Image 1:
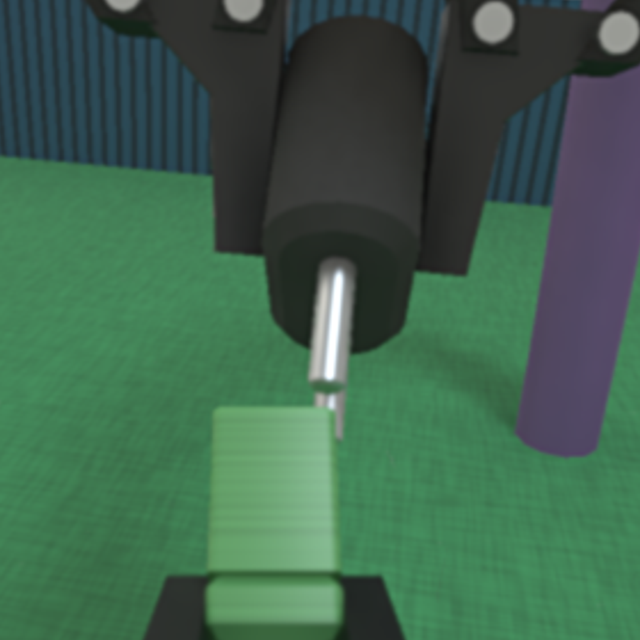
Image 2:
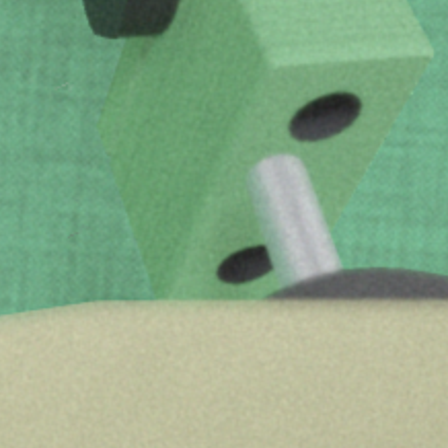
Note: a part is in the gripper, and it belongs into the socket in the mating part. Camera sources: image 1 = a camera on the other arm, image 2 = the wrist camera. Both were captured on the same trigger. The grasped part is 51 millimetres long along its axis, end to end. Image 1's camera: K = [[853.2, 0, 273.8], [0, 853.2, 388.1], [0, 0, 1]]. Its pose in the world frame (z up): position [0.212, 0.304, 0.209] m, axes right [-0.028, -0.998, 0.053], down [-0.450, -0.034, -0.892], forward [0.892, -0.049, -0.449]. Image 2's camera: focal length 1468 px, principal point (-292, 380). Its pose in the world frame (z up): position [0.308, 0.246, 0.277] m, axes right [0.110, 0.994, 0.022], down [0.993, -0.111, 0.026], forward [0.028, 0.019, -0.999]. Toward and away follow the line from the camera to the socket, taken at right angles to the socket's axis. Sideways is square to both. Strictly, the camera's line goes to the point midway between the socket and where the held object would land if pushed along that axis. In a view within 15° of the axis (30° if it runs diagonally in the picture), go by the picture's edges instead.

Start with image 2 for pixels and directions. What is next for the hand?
Tilt the part's back end 3° right and 8° farther from the camera, pivoting on its leading end. Turn it 3° counterclockwise, as seen from its back end. Shift the part 6 mm right and 4 mm farther from the camera. Then guide it straight in.
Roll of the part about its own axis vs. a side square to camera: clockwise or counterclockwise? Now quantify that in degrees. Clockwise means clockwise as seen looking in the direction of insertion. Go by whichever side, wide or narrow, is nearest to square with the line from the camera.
clockwise, 30°
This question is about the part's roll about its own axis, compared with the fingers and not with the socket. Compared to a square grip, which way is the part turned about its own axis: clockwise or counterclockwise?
clockwise
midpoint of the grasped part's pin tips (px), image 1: (326, 418)
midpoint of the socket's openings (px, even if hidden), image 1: (274, 465)
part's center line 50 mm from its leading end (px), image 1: (355, 107)
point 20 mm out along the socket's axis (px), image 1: (274, 328)
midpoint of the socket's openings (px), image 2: (284, 195)
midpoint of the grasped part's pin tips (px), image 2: (232, 257)
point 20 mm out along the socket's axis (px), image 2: (367, 392)
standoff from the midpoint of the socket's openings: 6 mm
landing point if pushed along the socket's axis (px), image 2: (210, 199)
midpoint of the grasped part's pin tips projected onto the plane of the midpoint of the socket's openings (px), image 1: (327, 464)
